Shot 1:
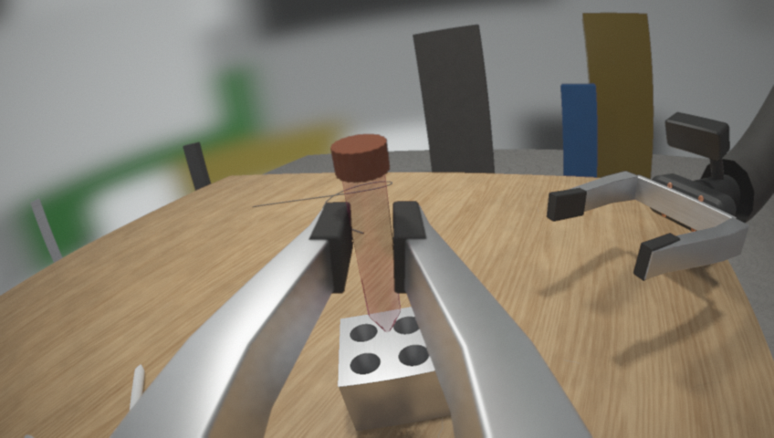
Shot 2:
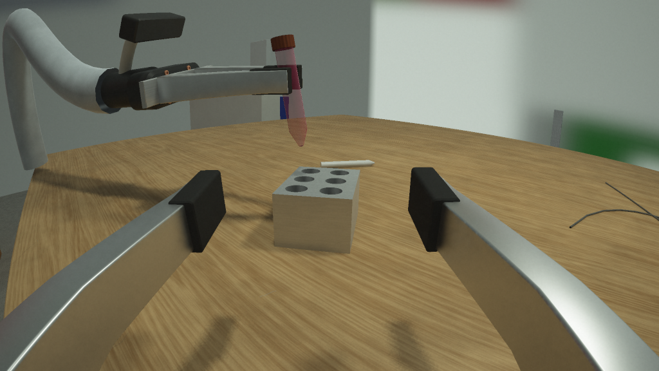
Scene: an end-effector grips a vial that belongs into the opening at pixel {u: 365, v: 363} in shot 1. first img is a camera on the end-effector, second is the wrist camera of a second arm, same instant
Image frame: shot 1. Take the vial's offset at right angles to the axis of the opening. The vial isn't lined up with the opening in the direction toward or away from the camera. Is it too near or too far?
Too near
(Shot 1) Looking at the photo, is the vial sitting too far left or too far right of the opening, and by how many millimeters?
Too far right, 14.8 mm
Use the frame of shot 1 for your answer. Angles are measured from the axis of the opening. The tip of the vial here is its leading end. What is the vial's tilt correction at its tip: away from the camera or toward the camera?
The tip needs 10° toward the camera.
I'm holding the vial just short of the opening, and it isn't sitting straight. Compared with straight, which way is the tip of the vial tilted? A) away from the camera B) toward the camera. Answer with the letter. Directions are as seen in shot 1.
A
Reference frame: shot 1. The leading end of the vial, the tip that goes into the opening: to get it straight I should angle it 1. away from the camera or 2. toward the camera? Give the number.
2
